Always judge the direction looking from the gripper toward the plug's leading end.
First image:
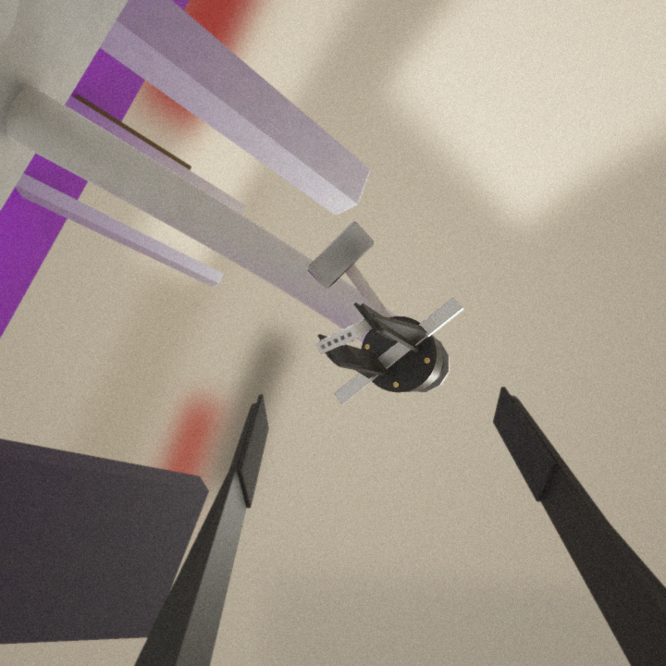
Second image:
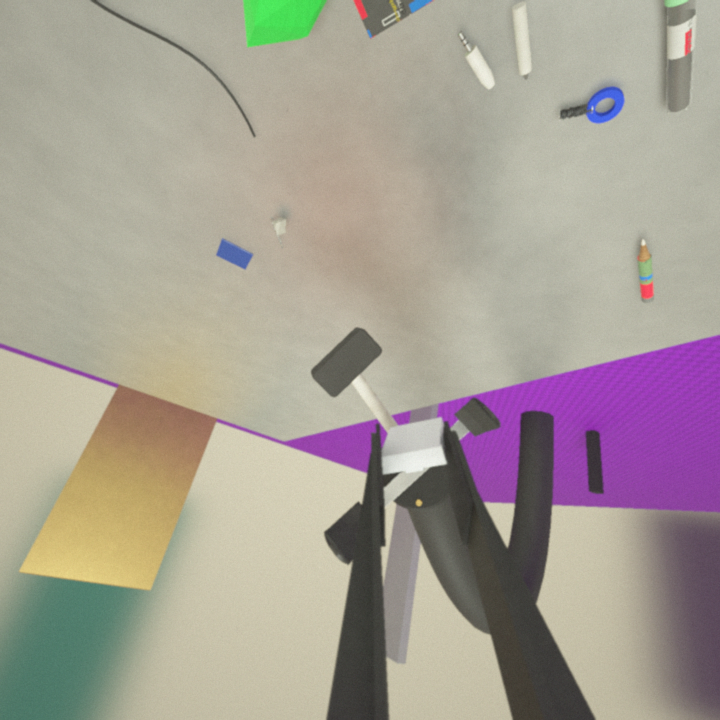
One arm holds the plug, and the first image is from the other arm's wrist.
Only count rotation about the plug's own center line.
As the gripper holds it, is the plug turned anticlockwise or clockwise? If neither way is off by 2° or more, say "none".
anticlockwise
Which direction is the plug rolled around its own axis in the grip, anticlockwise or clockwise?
anticlockwise
